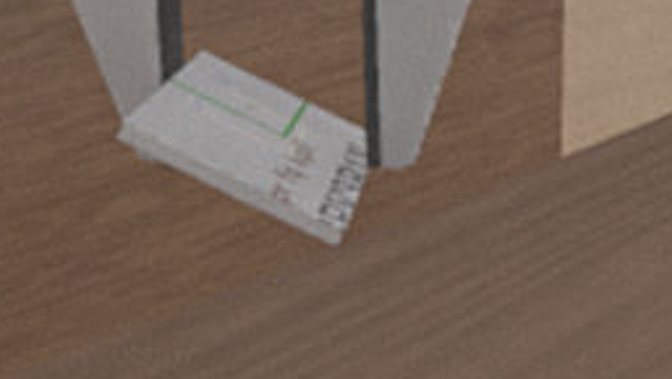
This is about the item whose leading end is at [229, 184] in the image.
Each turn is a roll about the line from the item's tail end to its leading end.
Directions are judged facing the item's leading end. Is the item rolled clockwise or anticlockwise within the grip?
Clockwise
